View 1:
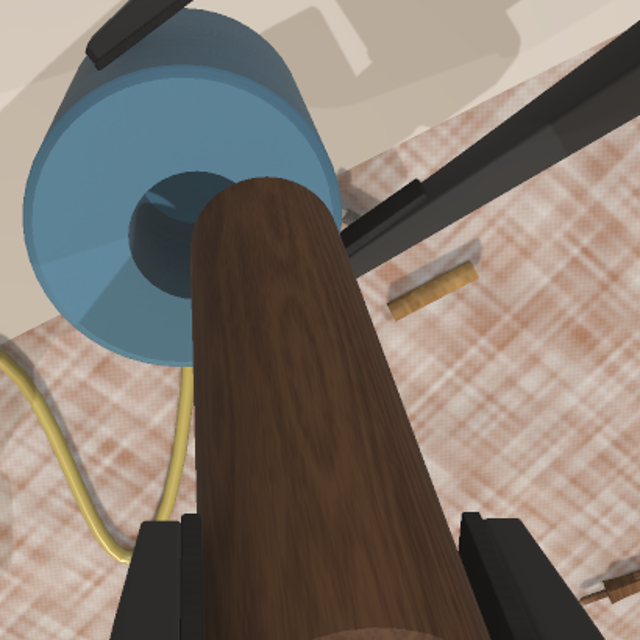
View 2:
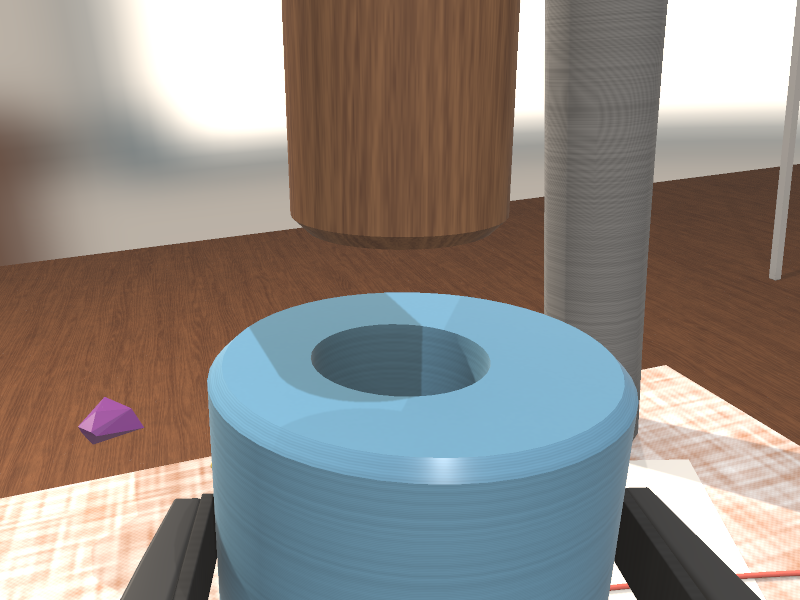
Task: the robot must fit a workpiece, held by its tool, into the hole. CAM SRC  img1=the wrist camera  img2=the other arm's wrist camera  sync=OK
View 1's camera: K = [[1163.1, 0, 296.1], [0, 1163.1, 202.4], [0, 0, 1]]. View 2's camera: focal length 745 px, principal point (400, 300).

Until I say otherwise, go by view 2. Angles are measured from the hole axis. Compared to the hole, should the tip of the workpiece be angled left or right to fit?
Left.
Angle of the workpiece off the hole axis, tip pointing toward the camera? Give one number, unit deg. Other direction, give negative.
1
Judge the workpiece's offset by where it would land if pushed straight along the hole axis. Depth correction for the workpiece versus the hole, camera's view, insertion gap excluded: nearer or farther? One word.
farther
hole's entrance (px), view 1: (196, 236)
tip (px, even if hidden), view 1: (264, 244)
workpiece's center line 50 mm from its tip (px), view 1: (286, 361)
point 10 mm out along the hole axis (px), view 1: (196, 252)
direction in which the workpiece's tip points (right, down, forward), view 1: [-0.09, -0.32, 0.94]
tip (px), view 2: (399, 226)
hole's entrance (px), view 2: (400, 356)
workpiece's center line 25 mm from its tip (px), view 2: (400, 25)
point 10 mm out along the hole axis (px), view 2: (402, 297)
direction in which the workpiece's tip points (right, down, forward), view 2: [-0.01, 0.95, 0.32]
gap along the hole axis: 25.0 mm
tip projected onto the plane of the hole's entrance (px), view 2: (394, 396)
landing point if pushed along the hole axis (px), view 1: (257, 205)
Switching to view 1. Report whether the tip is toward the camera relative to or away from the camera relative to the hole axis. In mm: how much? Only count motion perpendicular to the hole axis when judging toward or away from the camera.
toward, 5.5 mm
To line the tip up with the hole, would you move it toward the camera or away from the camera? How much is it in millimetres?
away, 5.5 mm
